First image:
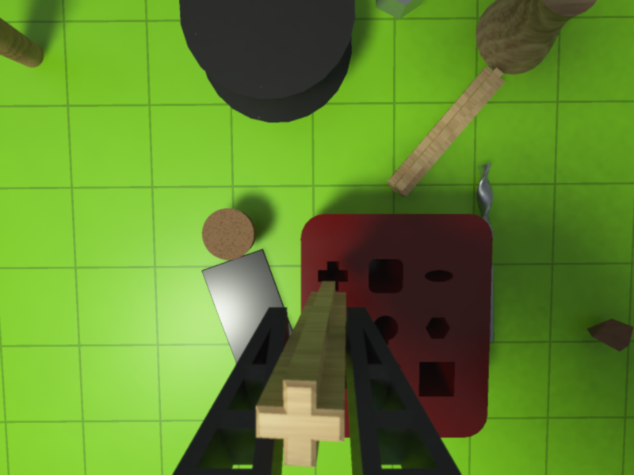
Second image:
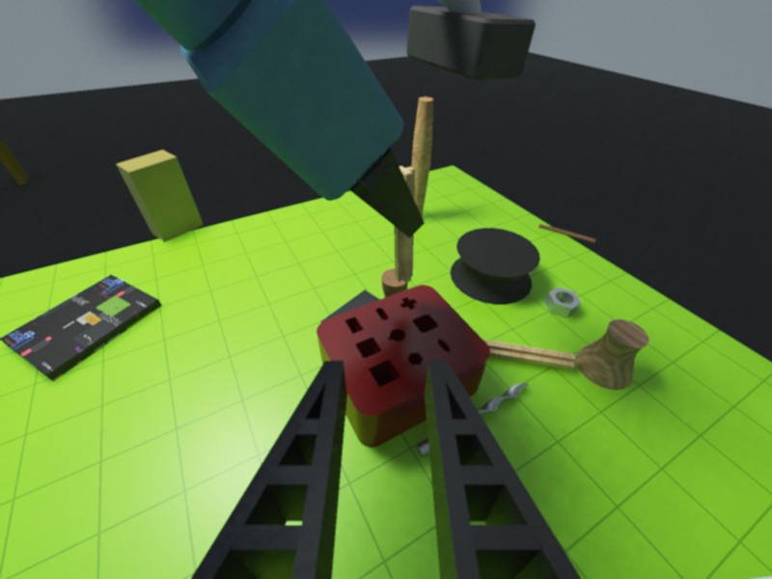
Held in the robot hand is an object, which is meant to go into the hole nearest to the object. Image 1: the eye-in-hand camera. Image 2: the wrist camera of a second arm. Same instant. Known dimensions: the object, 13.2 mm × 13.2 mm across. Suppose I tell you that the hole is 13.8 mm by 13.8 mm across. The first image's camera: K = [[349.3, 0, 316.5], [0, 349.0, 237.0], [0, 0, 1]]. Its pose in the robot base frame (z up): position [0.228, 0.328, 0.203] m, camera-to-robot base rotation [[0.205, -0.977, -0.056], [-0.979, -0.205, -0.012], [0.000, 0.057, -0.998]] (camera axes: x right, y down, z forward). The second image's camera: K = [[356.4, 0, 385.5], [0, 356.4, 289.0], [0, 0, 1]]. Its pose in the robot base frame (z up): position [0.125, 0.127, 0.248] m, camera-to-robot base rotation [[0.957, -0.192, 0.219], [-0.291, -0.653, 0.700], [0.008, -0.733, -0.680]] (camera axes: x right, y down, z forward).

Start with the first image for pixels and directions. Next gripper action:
Swing the object's tail end 5° to the right, pivoting on its tip. Shift the object 2.8 mm to the right and 4.0 mm toward the top of the picture. Then push it straight in.
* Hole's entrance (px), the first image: [332, 276]
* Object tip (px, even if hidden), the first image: [328, 298]
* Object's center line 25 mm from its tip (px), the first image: [324, 316]
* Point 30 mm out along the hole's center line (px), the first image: [336, 289]
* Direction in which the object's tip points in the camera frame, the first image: [0.09, -0.05, 0.99]
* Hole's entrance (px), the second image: [408, 303]
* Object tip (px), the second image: [404, 278]
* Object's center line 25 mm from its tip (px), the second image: [404, 249]
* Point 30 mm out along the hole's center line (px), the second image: [410, 275]
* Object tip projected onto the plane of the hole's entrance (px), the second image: [402, 302]
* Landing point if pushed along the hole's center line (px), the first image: [326, 284]

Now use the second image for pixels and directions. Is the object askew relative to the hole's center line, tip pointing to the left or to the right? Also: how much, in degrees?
3° right

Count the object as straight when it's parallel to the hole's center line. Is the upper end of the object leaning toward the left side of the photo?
Yes
